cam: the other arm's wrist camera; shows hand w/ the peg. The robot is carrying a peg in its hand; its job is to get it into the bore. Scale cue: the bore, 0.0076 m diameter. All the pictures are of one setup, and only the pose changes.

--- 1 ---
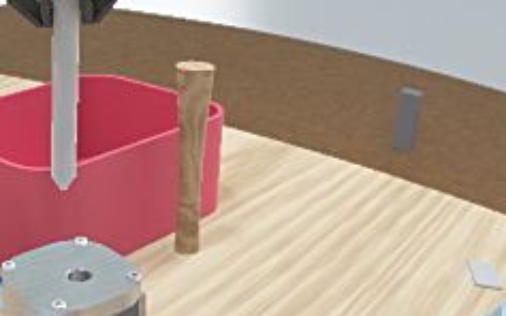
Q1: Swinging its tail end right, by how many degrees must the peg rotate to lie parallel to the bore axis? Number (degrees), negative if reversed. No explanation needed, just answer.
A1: -2.7

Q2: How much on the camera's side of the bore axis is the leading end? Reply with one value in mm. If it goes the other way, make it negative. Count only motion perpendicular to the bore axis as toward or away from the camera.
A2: 0.1

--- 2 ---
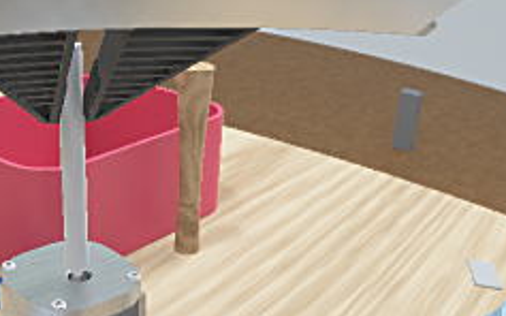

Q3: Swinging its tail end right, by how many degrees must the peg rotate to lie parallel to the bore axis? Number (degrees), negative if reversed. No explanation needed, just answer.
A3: 0.7

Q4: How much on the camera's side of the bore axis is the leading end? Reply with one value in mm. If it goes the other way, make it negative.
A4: 2.1

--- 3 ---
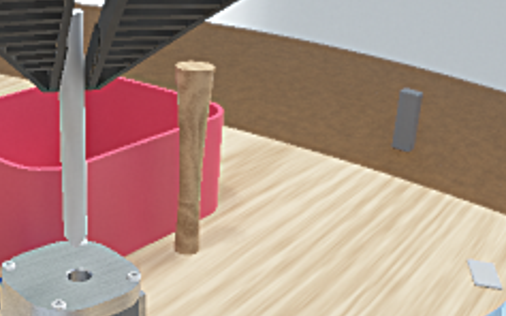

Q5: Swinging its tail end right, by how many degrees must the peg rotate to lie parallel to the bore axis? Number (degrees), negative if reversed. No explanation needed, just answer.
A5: 0.0

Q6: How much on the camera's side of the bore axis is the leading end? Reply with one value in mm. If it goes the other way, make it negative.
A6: 1.5

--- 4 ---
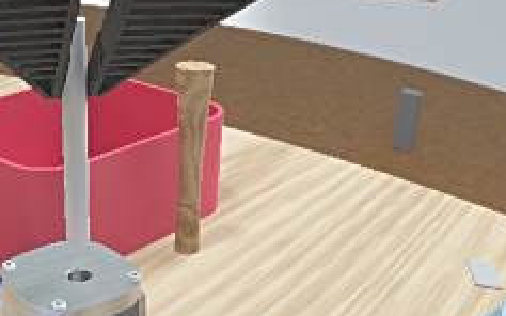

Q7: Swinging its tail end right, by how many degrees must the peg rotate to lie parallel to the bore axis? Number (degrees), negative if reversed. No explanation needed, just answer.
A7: 0.0

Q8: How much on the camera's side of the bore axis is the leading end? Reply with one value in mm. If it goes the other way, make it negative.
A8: 0.0

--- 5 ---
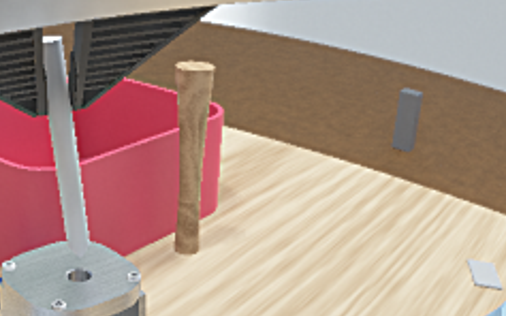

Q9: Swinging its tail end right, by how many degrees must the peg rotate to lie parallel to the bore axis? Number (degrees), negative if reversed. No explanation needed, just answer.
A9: 5.8

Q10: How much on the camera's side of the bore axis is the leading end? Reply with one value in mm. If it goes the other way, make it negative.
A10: -9.2

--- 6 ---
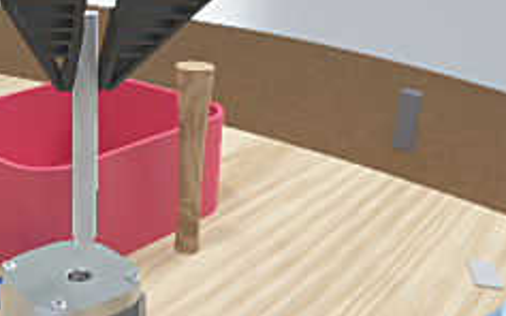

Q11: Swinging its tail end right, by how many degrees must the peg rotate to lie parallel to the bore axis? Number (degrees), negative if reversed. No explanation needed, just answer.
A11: -1.4

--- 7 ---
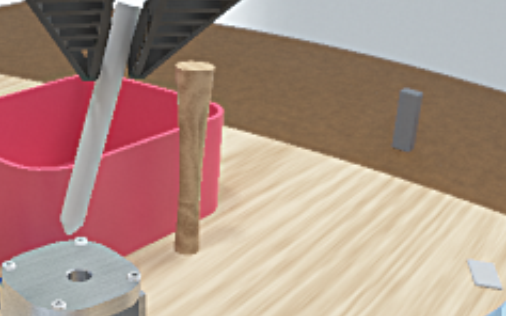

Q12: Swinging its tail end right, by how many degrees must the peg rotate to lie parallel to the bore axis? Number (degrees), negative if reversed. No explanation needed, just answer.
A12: -14.7

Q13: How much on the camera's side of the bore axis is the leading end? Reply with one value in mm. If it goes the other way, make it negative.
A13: 0.5

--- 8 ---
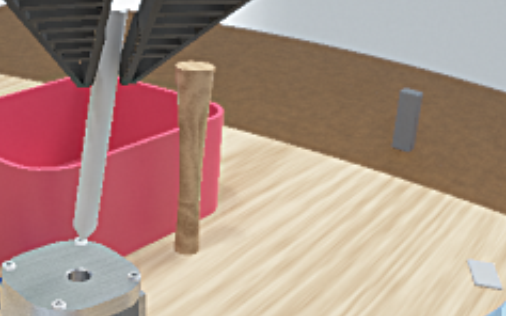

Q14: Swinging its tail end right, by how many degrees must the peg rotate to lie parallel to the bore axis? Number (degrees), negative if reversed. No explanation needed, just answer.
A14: -8.1

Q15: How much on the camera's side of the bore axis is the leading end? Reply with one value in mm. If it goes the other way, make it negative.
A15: -3.3
